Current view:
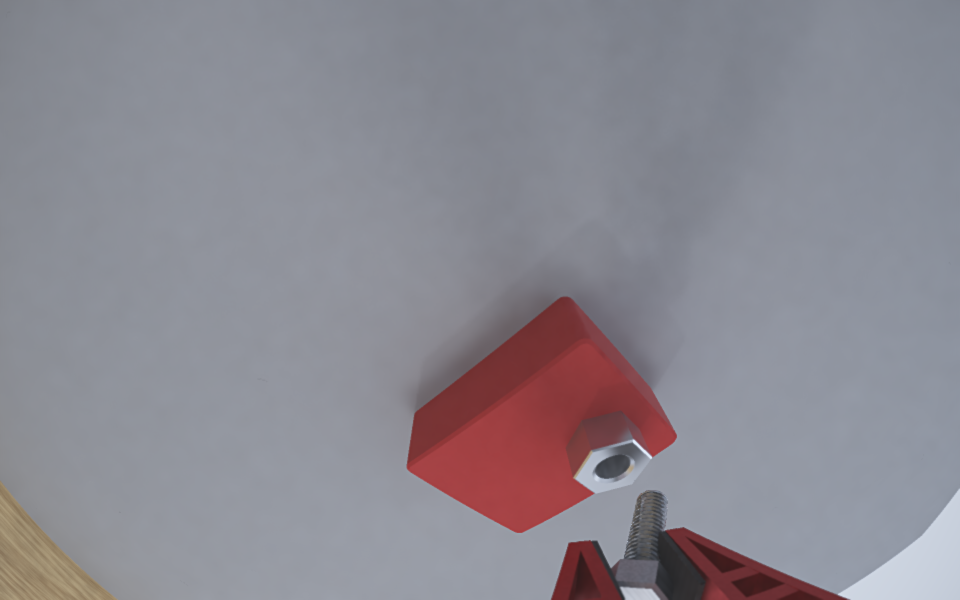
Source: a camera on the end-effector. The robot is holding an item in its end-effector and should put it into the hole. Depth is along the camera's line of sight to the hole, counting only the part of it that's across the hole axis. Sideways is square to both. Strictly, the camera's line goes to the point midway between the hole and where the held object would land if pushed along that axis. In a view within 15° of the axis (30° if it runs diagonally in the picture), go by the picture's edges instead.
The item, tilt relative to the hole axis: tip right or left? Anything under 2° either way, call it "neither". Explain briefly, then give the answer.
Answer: Tip at [652, 501]
20 mm back along its center line: [641, 562]
If it were straight, that would be at [678, 571]
The difference has a component of 32.3 px left
At about 4.92 px/mm, that's 32.3 / 4.92 = 6.6 mm
Its rear end leans asin(6.6 / 20) = 19° that way, so its tip points right
So: Right
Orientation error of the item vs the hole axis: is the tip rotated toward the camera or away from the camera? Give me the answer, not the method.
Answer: Away
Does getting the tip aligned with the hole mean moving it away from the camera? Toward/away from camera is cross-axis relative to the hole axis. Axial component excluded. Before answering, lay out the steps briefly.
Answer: Tip at [652, 501], hole at [613, 469]
Gap along the axis ≈ 6.7 mm
Pushed straight in, it lands at [644, 480]
Its miss has a component of 21.9 px away from the camera
Scale that way ≈ 2.32 px/mm
Offset = 21.9 / 2.32 = 9.4 mm
So: No
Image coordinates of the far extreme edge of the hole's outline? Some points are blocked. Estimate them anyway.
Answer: [617, 479]
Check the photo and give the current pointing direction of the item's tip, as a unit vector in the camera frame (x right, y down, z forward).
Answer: [0.43, -0.23, 0.87]
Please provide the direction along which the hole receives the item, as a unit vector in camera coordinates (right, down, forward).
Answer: [-0.03, -0.44, 0.90]
